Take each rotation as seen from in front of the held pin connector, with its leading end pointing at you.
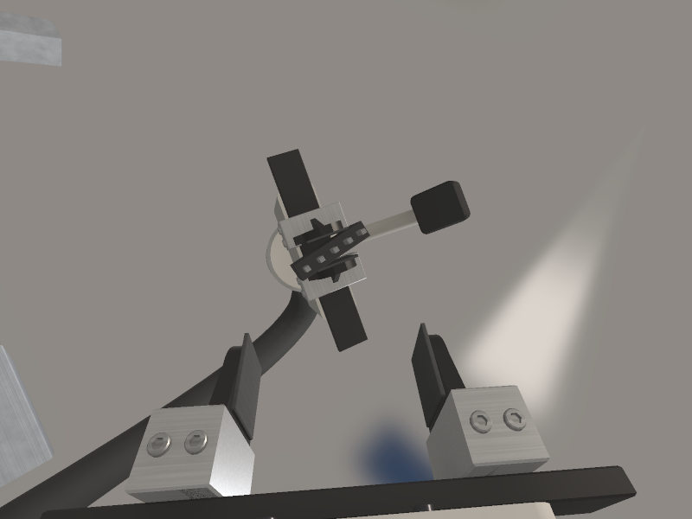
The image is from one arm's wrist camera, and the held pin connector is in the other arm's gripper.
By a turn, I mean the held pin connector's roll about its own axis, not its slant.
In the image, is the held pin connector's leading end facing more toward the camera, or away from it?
toward
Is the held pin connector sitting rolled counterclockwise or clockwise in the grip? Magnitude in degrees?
13.2 degrees counterclockwise
